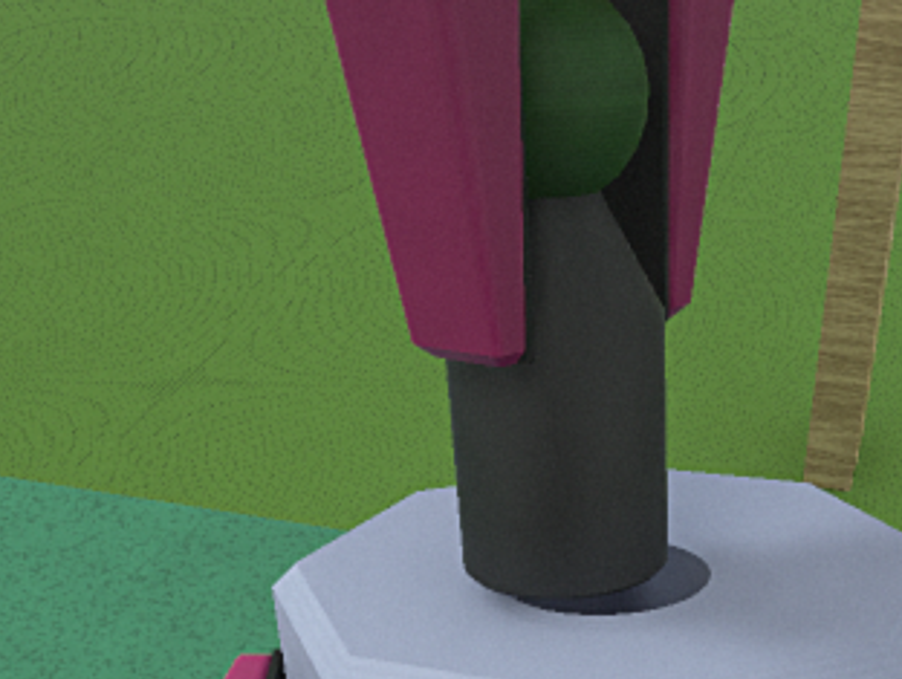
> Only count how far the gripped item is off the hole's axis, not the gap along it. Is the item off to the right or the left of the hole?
It's off to the left.
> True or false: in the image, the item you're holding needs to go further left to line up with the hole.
False
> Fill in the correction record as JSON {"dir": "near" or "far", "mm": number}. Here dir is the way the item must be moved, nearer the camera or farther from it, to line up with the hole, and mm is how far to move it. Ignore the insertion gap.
{"dir": "far", "mm": 1}
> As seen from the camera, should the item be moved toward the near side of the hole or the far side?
far
